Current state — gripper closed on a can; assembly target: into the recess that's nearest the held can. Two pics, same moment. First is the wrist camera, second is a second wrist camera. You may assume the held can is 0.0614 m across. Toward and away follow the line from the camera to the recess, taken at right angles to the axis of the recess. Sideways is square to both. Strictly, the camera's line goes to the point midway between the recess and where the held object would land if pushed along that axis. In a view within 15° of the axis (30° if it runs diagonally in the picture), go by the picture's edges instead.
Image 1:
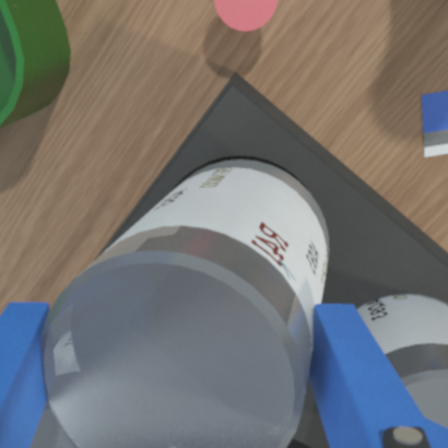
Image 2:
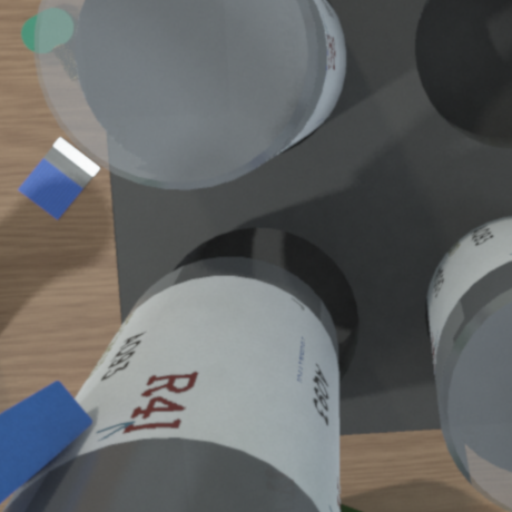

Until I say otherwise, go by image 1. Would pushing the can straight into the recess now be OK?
Not yet. Tilt the can's tail end 8° right, pivoting on its leading end. Move the can 1.3 mm left and 3.7 mm farther from the camera. Then push it straight in.
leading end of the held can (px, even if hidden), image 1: [242, 245]
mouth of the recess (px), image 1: [239, 239]
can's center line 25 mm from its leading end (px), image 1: [230, 268]
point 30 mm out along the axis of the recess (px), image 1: [237, 265]
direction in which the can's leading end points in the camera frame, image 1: [0.21, -0.41, 0.89]
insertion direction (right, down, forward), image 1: [0.06, -0.42, 0.91]
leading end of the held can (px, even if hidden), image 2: [231, 354]
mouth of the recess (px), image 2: [258, 326]
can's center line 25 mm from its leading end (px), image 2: [218, 402]
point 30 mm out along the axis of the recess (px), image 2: [236, 365]
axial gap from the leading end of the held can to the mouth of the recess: 19.1 mm
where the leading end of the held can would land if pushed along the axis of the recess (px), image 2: [246, 330]
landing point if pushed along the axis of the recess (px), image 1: [243, 230]
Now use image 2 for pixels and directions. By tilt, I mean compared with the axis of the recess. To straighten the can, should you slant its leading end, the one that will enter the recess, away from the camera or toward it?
away
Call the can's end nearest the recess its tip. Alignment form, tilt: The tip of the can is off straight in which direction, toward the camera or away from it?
The tip is off straight by 3° toward the camera.
